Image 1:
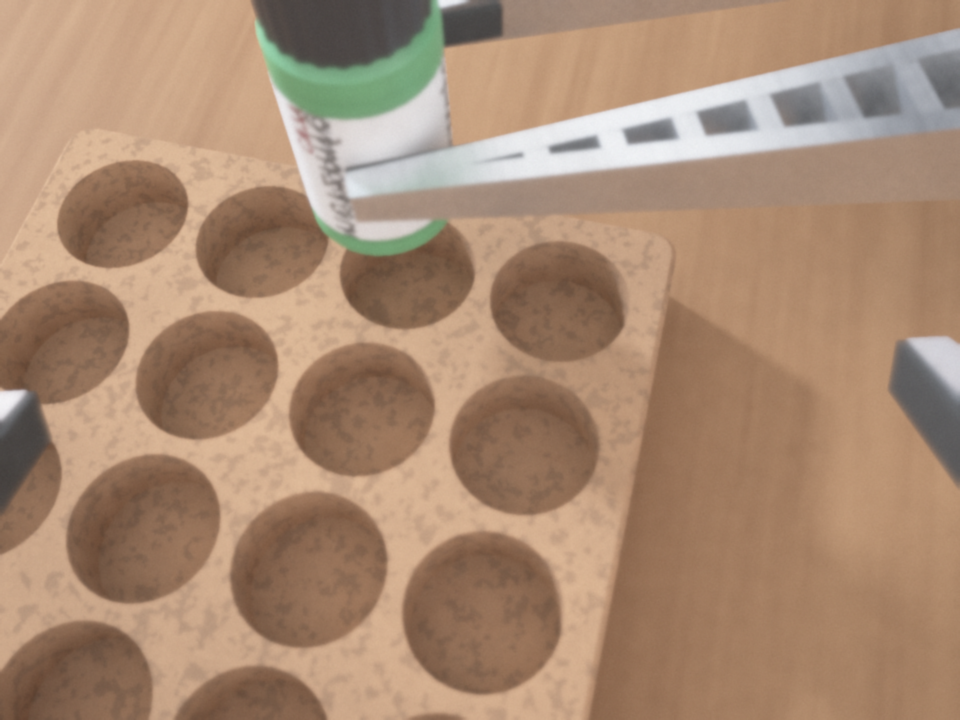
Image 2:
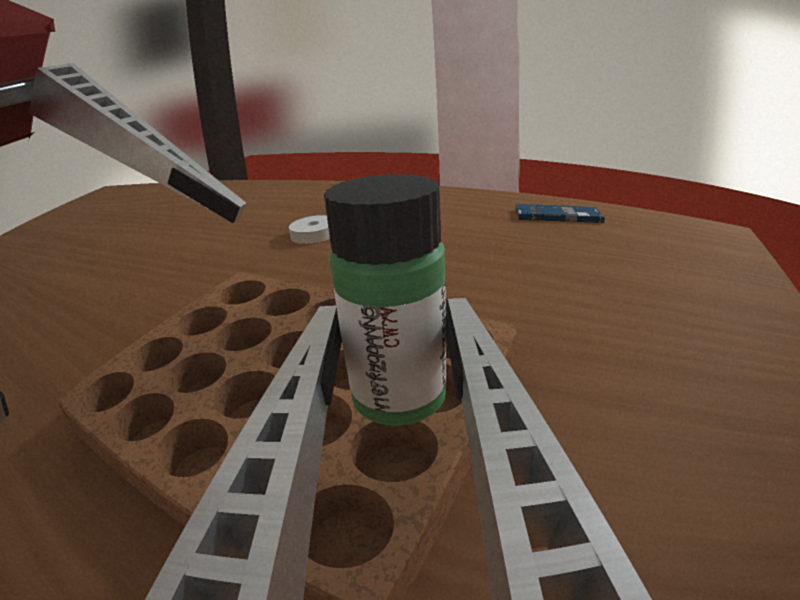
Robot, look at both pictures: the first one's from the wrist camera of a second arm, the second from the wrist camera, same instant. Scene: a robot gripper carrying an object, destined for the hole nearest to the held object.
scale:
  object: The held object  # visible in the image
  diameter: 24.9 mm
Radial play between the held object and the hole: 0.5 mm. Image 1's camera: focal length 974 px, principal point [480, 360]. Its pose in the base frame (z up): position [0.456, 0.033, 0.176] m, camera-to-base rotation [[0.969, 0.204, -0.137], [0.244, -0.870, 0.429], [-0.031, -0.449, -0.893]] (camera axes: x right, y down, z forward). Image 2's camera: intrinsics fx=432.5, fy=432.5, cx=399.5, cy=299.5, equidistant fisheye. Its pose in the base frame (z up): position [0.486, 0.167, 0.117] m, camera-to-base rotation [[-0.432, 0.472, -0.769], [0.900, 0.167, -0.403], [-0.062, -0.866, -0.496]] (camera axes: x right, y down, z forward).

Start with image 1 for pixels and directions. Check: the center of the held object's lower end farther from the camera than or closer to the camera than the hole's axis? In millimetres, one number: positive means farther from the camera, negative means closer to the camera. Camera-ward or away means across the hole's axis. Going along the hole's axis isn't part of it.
2.7
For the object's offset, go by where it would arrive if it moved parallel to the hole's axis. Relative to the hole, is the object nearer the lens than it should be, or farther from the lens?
Farther
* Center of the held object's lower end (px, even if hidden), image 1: [385, 201]
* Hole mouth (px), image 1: [407, 269]
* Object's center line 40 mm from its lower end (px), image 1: [350, 27]
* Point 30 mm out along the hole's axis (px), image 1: [389, 171]
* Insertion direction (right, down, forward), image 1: [0.03, 0.45, 0.89]
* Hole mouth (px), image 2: [394, 447]
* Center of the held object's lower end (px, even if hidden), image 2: [399, 397]
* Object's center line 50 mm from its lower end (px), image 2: [383, 217]
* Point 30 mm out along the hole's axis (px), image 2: [385, 368]
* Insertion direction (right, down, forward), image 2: [0.06, 0.87, 0.50]
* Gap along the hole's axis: 18.7 mm
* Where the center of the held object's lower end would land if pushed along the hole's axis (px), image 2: [403, 442]
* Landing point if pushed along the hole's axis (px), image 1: [397, 259]
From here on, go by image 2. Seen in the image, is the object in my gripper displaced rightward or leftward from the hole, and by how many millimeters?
Rightward, 2.8 mm
